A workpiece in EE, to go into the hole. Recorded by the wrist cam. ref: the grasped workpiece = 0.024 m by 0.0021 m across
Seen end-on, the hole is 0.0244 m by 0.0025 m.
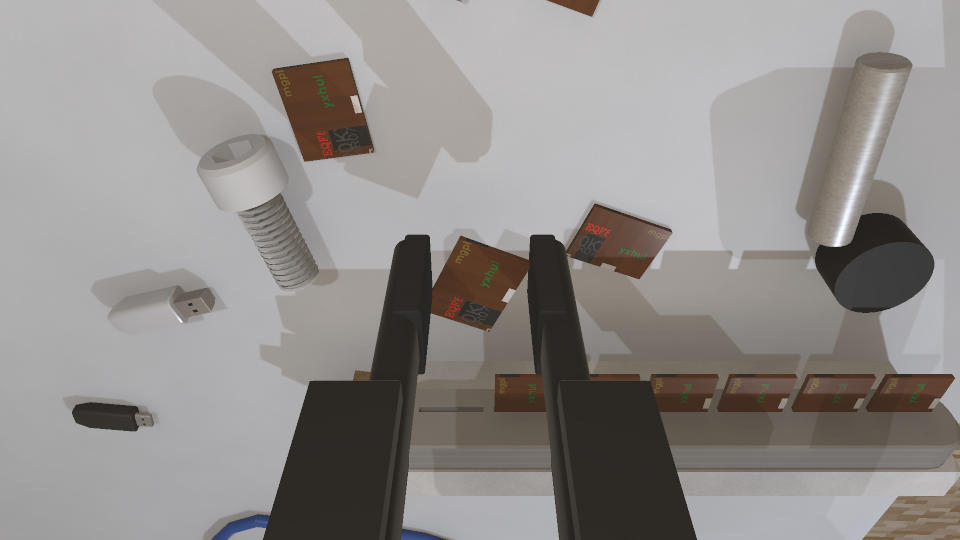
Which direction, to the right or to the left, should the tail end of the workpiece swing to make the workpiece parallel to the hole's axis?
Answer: left
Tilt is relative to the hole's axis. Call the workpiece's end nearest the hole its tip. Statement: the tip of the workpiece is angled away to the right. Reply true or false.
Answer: false
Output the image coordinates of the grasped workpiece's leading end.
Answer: (456, 319)
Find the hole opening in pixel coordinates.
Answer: (451, 409)
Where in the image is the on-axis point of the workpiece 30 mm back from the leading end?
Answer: (494, 254)
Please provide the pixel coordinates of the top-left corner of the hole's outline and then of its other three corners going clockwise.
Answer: (419, 406), (483, 406), (483, 412), (418, 412)
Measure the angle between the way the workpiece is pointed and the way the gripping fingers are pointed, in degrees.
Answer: 87°
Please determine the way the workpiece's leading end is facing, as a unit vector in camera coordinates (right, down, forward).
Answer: [-0.41, 0.71, 0.58]
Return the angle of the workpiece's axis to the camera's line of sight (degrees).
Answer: 50°
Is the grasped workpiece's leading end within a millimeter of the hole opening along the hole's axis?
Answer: no
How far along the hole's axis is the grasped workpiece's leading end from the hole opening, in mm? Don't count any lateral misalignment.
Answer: 47.1 mm
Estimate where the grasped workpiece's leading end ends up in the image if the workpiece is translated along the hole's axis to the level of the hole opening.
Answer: (459, 409)
